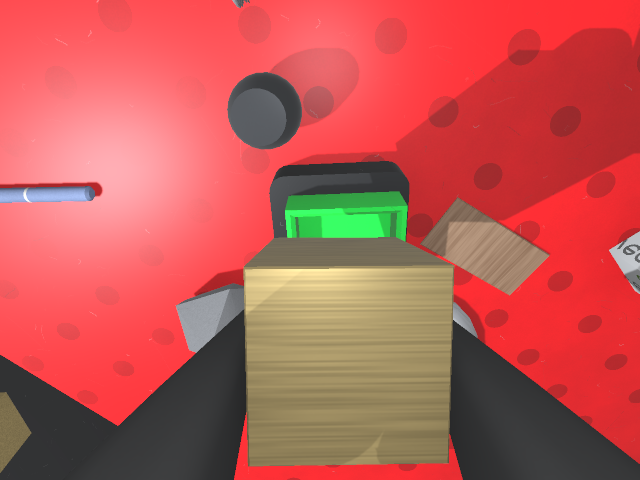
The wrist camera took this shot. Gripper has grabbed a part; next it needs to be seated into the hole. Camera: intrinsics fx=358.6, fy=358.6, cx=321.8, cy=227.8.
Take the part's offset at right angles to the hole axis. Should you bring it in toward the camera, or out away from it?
Out away from it
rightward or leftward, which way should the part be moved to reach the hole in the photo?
rightward
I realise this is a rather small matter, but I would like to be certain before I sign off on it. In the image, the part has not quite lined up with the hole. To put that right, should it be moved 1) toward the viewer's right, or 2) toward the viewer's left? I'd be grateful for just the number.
1
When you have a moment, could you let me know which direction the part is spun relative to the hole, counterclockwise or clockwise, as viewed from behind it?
Clockwise
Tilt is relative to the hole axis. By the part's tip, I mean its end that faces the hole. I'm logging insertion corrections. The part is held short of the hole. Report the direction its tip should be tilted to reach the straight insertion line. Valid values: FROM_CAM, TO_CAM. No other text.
TO_CAM
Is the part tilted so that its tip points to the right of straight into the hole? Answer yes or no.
no
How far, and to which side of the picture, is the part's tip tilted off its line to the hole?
3° to the left
